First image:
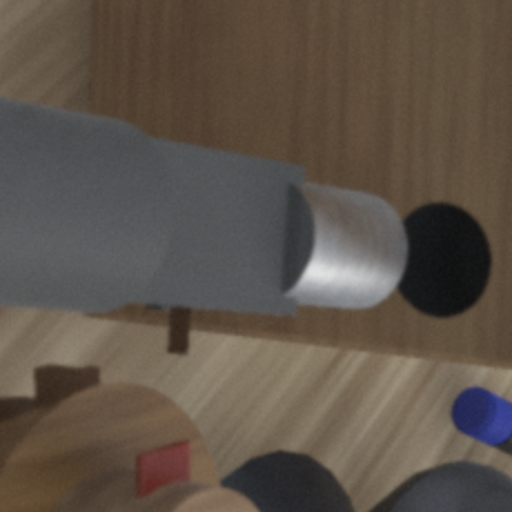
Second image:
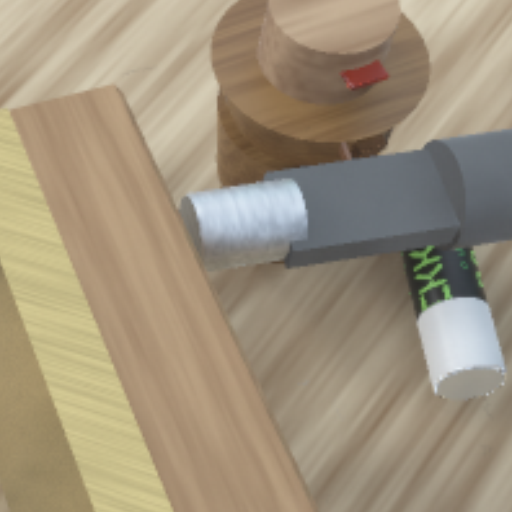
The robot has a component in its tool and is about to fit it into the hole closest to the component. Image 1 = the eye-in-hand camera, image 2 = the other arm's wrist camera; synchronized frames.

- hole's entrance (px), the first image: (439, 260)
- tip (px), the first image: (360, 251)
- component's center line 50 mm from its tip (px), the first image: (66, 211)
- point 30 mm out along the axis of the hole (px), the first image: (295, 269)
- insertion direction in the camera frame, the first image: [0.66, 0.00, 0.75]
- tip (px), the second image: (189, 233)
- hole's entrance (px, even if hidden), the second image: (136, 226)
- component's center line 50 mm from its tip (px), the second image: (464, 191)
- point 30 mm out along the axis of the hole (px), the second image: (301, 182)
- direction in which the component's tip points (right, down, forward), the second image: [-0.98, 0.16, -0.10]
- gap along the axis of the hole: 10 mm
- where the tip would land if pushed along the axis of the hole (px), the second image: (136, 248)
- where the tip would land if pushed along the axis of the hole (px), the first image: (404, 248)
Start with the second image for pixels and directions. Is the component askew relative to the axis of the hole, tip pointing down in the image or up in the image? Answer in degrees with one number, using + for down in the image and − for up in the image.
-6
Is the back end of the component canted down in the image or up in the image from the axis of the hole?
down
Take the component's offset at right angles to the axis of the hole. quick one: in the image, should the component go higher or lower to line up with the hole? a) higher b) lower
a
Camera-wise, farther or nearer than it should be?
Farther
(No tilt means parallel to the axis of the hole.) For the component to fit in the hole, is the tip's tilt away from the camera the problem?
Yes
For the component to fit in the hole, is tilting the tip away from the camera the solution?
No
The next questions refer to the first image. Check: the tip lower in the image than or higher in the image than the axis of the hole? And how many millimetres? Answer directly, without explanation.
higher, 2 mm
